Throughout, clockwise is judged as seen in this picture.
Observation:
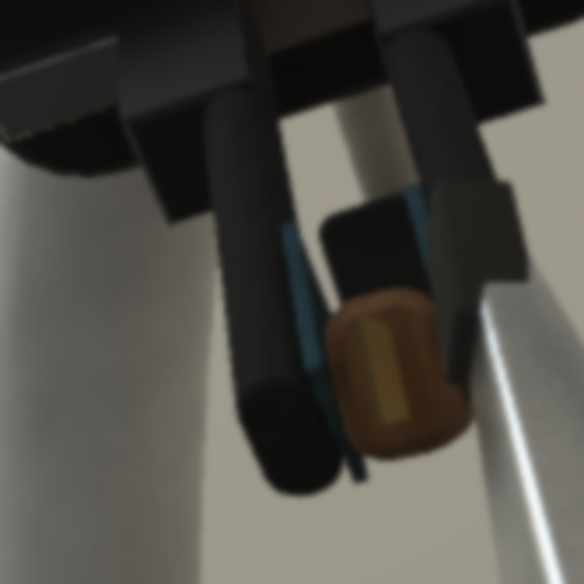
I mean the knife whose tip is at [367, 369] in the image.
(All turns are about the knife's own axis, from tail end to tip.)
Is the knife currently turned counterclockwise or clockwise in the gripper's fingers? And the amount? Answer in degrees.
Clockwise, 4.1°
